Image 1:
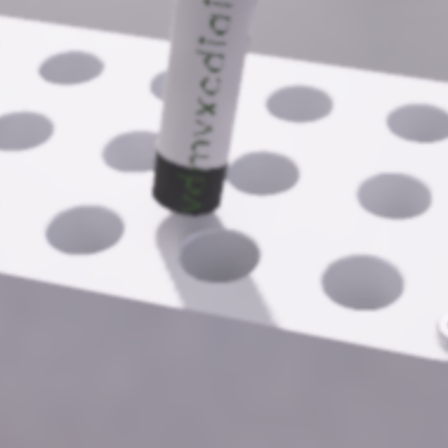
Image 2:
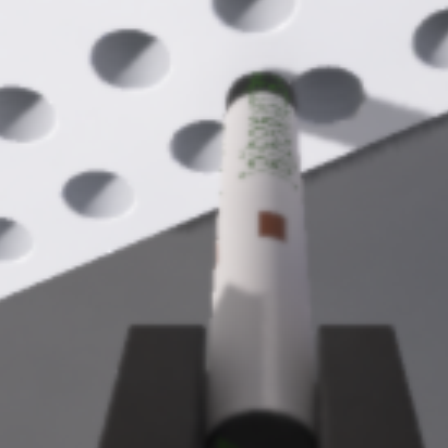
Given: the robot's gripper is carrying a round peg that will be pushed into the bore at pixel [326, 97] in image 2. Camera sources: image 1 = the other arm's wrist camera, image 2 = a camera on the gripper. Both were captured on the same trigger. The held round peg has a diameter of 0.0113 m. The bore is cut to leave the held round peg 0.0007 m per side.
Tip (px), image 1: [185, 201]
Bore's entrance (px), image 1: [220, 254]
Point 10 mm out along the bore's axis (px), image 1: [217, 201]
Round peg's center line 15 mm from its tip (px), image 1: [199, 110]
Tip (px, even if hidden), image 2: [261, 101]
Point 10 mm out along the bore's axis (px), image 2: [329, 139]
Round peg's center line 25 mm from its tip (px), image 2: [261, 180]
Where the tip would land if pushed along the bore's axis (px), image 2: [260, 88]
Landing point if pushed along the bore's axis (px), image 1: [187, 218]
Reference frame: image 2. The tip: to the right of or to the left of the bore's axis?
Left
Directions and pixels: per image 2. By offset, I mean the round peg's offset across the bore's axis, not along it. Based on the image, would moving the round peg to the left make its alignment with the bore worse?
Yes
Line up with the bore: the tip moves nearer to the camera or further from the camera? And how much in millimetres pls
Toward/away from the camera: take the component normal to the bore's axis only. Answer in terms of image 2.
2.8 mm further
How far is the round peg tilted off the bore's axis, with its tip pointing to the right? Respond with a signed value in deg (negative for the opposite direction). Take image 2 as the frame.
0
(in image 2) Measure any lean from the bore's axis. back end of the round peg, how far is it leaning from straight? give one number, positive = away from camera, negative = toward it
-16°
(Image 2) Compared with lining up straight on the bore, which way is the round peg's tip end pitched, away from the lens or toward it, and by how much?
Away from the lens, 16°
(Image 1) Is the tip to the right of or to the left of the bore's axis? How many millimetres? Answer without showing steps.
4.8 mm left
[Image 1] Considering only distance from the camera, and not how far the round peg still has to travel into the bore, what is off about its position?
It is too far from the camera
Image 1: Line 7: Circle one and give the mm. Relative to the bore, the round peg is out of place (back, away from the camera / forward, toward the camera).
Back, away from the camera, 9.7 mm
